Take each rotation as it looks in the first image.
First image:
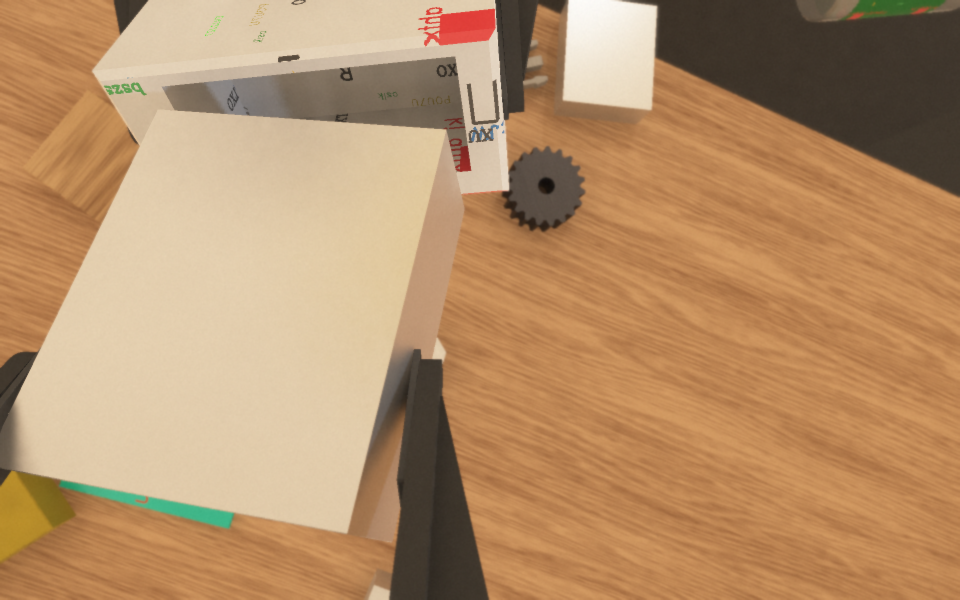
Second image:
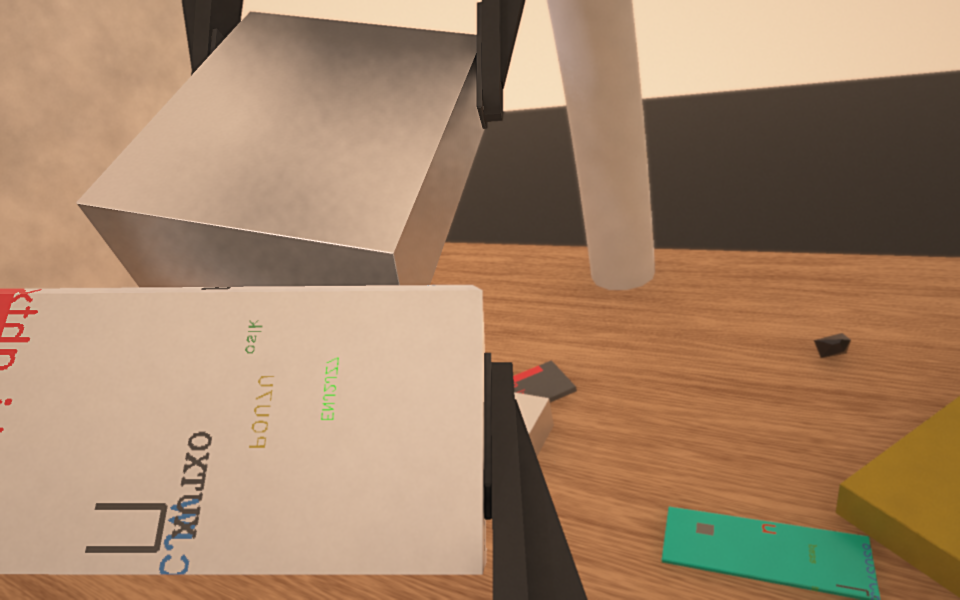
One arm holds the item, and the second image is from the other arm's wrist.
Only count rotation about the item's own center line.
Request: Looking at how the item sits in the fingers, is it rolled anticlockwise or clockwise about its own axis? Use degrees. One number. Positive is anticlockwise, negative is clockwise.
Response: 7
